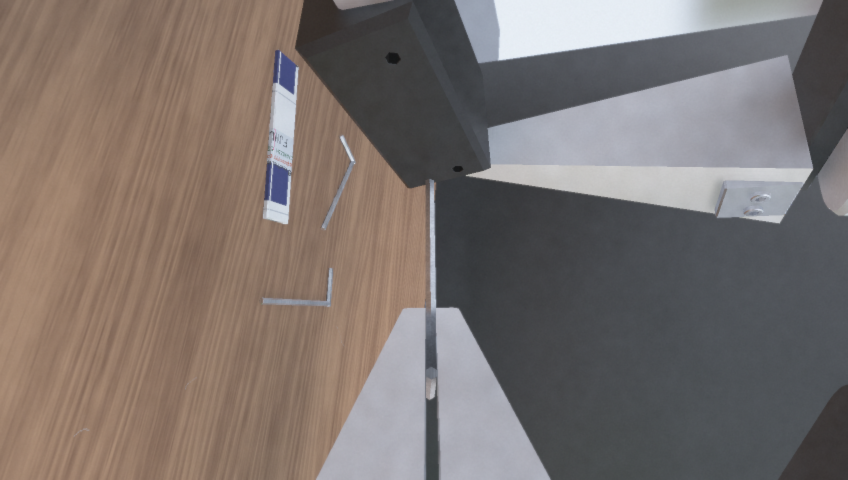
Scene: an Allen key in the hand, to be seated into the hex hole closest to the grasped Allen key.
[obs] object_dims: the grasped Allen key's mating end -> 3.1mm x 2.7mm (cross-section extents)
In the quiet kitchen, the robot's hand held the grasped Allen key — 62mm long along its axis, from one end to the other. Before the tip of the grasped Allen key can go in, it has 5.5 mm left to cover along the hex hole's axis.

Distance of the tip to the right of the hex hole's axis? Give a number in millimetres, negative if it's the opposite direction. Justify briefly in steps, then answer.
Tip at (429, 181), hex hole at (457, 169)
Gap along the axis ≈ 5.5 mm
Pushed straight in, it lands at (429, 167)
Its miss has a component of 28.2 px to the left
Scale that way ≈ 3.11 px/mm
Offset = 28.2 / 3.11 = 9.1 mm
Answer: -9.1
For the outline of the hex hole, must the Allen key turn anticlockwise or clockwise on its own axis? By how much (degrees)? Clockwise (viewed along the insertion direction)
Unclear from this view: somewhere between 13 degrees anticlockwise and 54 degrees anticlockwise. A closer look or another angle would help.
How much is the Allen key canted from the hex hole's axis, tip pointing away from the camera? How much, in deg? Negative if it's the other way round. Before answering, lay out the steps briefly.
Tip at (429, 181)
50 mm back along its center line: (430, 334)
If it were straight, that would be at (431, 339)
The difference has a component of 4.0 px nearer to the camera
At about 1.01 px/mm, that's 4.0 / 1.01 = 4.0 mm
Its tail end leans asin(4.0 / 50) = 5° that way, so its tip points further from the camera
Answer: 5
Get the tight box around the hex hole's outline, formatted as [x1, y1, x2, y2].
[452, 166, 463, 172]
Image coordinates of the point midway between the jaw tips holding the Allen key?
(430, 320)
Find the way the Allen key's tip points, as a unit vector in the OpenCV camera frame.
[0.00, -0.85, 0.52]
